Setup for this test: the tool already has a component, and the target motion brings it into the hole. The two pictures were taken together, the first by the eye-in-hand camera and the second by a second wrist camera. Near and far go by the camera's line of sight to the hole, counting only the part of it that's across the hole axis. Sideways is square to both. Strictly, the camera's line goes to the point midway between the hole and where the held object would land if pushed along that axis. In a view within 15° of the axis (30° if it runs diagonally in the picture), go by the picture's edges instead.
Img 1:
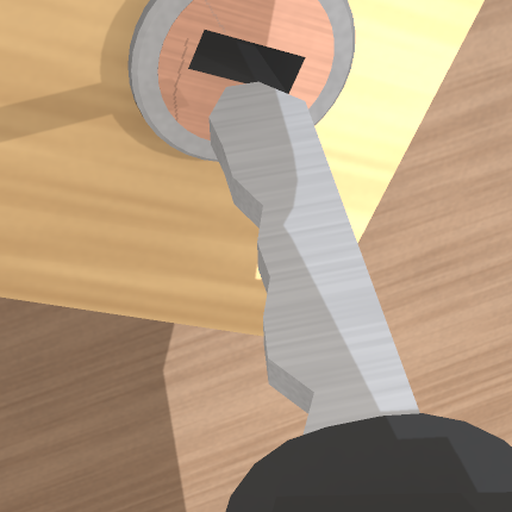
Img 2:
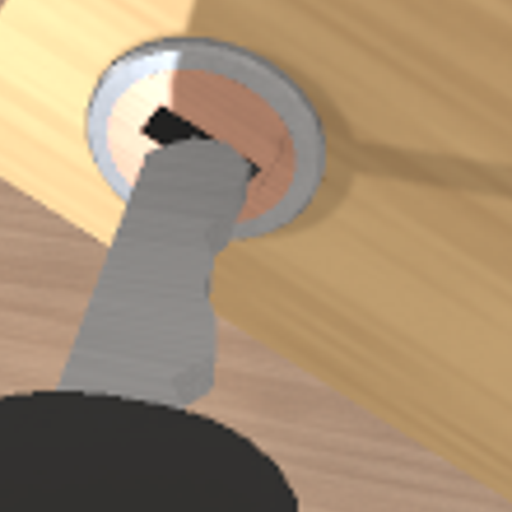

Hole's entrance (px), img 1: (247, 62)
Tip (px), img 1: (242, 98)
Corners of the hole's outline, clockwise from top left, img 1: (204, 28), (305, 56), (288, 94), (187, 68)
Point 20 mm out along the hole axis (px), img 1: (339, 200)
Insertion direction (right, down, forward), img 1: [-0.32, -0.60, 0.73]
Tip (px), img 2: (209, 156)
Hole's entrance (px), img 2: (199, 149)
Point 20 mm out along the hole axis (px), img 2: (120, 329)
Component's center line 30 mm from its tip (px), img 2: (135, 401)
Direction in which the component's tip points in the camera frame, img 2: [0.28, -0.50, 0.82]
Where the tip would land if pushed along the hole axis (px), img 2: (217, 136)
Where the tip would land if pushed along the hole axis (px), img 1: (233, 83)
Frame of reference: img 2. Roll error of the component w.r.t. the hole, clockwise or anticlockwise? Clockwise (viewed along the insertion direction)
Anticlockwise
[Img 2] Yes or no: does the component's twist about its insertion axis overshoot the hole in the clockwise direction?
No
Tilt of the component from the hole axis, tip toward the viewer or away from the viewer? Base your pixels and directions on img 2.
Away
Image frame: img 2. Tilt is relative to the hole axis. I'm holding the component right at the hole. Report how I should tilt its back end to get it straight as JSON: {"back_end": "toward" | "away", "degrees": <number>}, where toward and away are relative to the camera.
{"back_end": "away", "degrees": 12}
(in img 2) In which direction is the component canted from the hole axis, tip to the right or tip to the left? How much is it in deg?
Left, 3°
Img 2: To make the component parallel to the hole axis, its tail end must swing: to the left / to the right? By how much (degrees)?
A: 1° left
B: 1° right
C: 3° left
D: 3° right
C
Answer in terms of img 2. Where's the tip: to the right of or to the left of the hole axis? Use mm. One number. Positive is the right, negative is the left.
0.9
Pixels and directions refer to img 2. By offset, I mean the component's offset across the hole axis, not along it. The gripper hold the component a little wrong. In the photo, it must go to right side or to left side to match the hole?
Left side
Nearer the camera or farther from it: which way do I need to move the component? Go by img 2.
Farther from it.
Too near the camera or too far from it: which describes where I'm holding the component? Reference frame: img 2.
Too near the camera.
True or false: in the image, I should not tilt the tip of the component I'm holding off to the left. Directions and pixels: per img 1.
False
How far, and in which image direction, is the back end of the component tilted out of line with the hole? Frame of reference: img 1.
10° to the left
